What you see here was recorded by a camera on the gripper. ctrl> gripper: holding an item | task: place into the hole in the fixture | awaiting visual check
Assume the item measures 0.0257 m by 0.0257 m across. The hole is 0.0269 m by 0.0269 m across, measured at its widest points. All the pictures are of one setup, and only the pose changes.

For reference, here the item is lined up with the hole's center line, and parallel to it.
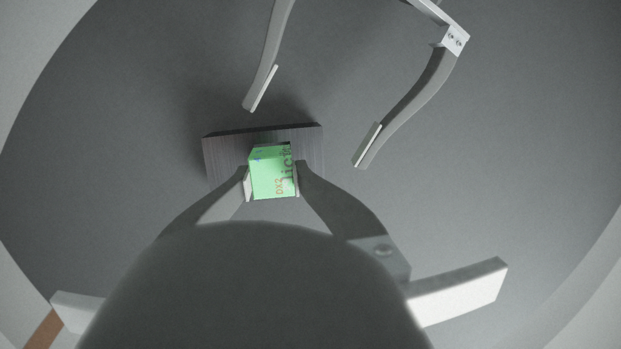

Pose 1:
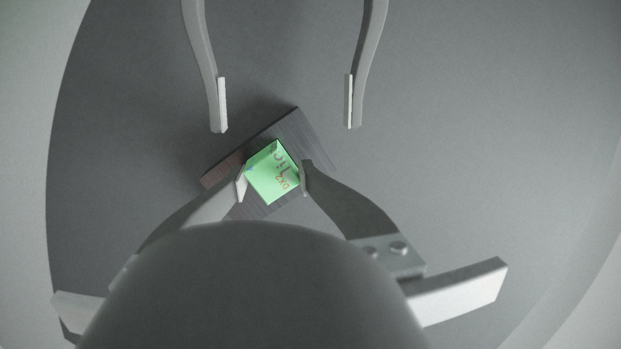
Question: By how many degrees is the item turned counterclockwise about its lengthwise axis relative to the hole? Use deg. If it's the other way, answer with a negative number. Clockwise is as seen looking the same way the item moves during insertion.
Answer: 0.0
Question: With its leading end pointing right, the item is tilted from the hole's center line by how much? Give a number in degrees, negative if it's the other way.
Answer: -0.5
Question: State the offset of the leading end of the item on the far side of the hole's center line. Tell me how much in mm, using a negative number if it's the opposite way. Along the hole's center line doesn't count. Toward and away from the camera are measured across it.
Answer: 0.0
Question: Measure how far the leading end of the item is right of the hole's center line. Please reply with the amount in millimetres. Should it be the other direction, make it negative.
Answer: 0.0
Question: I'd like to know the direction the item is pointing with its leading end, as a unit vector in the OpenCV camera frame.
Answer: [-0.12, -0.29, 0.95]
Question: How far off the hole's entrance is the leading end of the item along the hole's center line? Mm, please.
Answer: Can't tell exactly from this far: probably 0 to 11 mm. A closer look would settle it.

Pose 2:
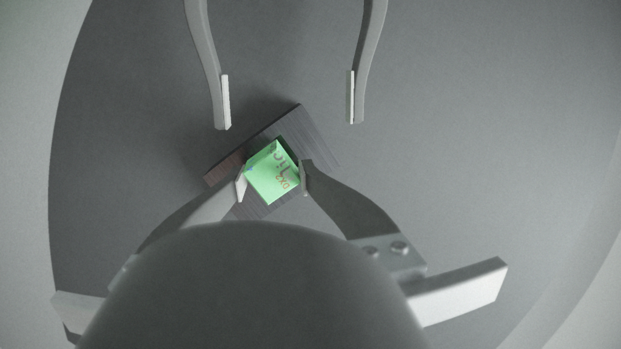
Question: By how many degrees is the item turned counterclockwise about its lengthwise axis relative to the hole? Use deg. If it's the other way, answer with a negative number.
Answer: 0.0
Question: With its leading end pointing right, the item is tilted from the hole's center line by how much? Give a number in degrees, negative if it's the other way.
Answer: -0.9
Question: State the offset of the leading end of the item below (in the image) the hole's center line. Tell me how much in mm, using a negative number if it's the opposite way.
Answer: 2.0
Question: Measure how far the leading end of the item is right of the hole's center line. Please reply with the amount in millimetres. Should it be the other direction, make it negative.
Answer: -2.7
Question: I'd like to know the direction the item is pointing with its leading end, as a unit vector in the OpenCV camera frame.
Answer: [-0.13, -0.29, 0.95]
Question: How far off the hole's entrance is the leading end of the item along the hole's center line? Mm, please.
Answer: Can't tell exactly when looking along the axis: probably 0 to 13 mm. A look from the side would help.

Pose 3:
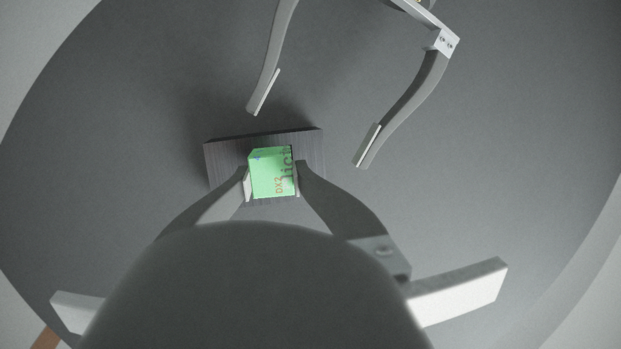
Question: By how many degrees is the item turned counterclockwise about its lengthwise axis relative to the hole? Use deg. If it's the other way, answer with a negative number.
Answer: -0.9
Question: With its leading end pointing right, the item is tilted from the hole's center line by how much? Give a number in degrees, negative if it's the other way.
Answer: 4.3
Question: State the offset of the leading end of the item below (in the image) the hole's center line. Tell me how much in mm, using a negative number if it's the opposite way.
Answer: -2.1
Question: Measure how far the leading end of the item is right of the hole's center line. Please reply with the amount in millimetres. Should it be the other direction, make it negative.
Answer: -1.6
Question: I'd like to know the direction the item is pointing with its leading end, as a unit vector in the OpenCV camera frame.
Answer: [-0.09, -0.26, 0.96]
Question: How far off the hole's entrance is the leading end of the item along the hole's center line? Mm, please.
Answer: Can't tell exactly when looking along the axis: probably 0 to 21 mm. A look from the side would help.

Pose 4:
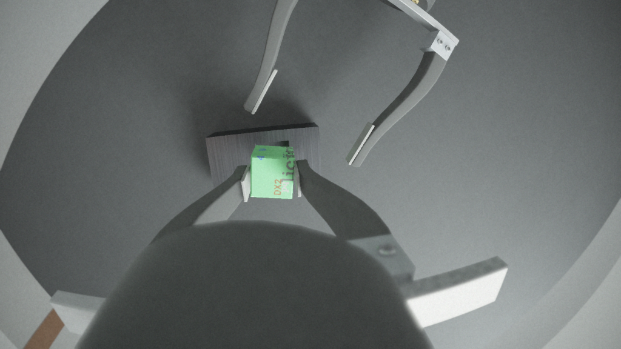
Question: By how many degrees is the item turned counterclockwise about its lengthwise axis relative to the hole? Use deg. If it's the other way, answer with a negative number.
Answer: -8.7
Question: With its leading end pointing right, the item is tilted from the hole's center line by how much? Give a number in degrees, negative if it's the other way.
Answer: 0.1
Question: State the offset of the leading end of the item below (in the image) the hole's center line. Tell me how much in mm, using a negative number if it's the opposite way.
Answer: -2.0
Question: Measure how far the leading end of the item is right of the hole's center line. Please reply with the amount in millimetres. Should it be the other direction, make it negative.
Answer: 0.8
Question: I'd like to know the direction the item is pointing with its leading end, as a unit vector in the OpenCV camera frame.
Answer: [-0.11, -0.30, 0.95]
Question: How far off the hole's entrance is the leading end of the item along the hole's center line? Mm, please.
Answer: Can't tell exactly when looking along the axis: probably 11 to 33 mm. A look from the side would help.

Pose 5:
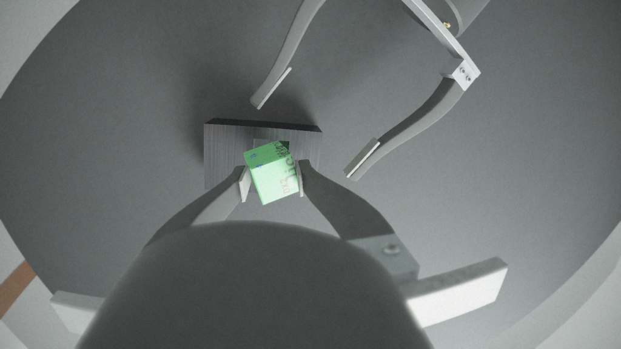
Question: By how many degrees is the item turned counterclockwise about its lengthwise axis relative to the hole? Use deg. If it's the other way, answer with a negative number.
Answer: 20.2
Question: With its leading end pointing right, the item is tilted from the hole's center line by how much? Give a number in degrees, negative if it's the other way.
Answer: -15.1
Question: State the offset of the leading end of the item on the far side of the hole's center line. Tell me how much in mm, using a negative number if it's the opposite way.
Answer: -0.1
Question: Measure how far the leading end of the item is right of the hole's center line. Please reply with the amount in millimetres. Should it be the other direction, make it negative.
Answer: -2.8
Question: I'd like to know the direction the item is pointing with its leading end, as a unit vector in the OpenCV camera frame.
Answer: [-0.36, -0.36, 0.86]
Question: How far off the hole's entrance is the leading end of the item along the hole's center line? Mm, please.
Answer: Can't tell exactly from this far: probably 5 to 26 mm. A closer look would settle it.

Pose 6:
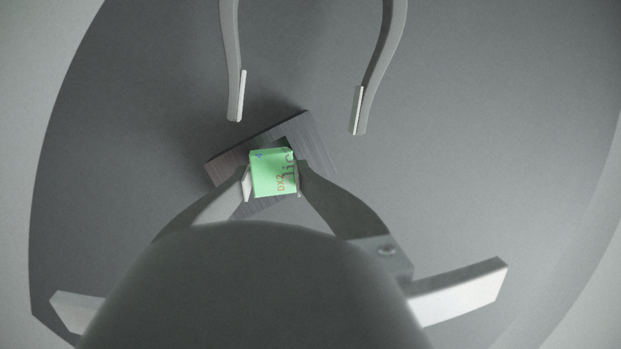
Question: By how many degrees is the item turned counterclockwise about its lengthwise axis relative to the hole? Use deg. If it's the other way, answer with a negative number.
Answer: -21.3
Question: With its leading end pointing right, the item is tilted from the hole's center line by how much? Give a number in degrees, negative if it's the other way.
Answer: -2.9
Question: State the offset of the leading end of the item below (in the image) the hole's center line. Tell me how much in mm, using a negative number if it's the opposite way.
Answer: 2.6
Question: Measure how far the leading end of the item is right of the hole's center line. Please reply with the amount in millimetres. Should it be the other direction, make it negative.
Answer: -5.3
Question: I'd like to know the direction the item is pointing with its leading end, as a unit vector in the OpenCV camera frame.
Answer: [-0.20, -0.18, 0.96]
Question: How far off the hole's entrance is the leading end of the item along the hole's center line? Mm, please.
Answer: Can't tell exactly when looking along the axis: probably 1 to 22 mm. A look from the side would help.

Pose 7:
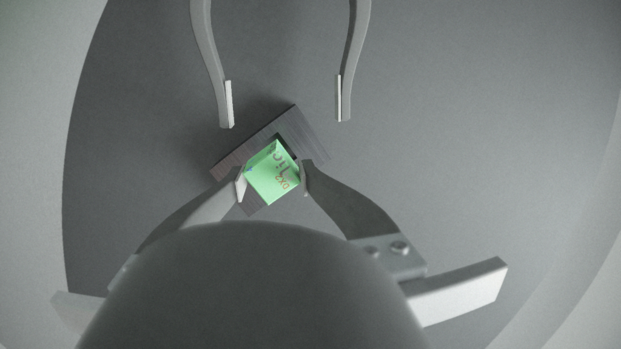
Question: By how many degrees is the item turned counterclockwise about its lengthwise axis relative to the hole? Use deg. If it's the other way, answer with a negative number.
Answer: 0.0
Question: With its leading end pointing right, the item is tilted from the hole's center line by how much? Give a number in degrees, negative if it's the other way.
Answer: 0.0
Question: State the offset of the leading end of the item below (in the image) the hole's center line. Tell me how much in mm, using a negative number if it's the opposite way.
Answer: 0.0
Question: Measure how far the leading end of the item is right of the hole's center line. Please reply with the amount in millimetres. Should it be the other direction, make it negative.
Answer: -0.1
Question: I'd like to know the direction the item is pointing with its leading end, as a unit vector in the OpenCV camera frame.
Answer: [-0.11, -0.30, 0.95]
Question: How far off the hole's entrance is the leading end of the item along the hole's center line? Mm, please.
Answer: Can't tell exactly when looking along the axis: probably 17 to 39 mm. A look from the side would help.
